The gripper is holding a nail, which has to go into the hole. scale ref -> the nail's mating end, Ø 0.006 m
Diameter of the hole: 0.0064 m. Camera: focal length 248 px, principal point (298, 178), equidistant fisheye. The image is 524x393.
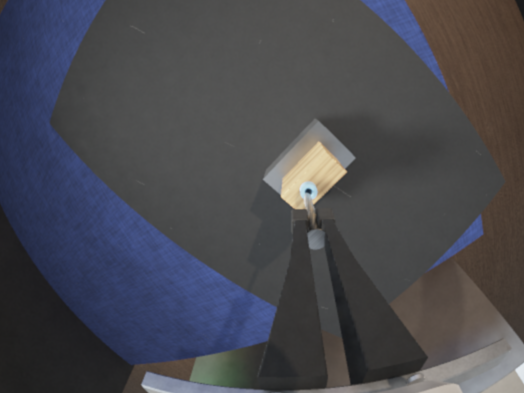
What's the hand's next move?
Move the nail 1.9 mm right. Then slide it straight in.
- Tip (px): (306, 193)
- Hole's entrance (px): (308, 192)
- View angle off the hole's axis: 21°
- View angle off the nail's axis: 21°
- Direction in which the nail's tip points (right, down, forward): [-0.04, -0.30, 0.95]
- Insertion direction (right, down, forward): [-0.03, -0.31, 0.95]
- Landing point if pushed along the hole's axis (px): (306, 192)
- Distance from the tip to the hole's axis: 1.9 mm
